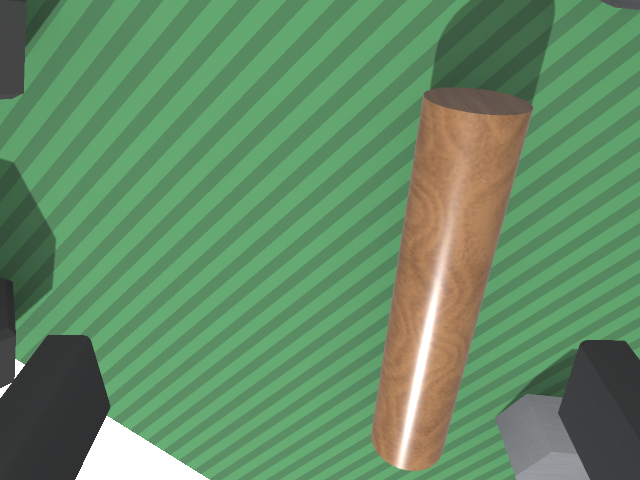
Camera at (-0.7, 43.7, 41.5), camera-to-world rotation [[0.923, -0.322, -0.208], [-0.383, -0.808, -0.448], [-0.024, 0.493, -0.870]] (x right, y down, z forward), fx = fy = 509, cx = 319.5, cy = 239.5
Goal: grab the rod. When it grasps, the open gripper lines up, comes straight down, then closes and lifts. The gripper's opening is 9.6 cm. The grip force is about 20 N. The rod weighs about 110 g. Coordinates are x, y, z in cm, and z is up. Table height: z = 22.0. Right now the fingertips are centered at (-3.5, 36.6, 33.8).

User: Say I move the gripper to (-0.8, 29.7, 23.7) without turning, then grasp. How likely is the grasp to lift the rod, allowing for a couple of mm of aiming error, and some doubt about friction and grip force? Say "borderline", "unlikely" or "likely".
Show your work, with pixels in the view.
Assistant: Open fingertips: (340, 299) and (565, 300)
Their height above the table: 1.7 cm
Way in: clear.
The fingers overlap it by 2.0 cm from their tips.
Width at the pads: 3.6 cm
Once gripped, the pads press on it head-on.
Weight: about 110 g
Center of mass: (435, 302), 0.1 cm horizontally from the middle of where it's gripped
The pads can hold that.
Answer: likely

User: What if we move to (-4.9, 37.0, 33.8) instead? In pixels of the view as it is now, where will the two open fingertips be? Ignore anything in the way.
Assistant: (38, 376) and (497, 382)

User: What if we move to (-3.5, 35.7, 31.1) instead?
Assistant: (162, 322) and (531, 326)

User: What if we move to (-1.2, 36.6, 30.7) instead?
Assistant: (228, 260) and (616, 262)

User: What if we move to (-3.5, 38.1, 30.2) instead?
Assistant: (123, 233) and (501, 235)

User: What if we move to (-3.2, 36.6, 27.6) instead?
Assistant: (188, 227) and (497, 229)

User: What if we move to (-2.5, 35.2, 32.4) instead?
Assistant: (197, 363) and (602, 367)
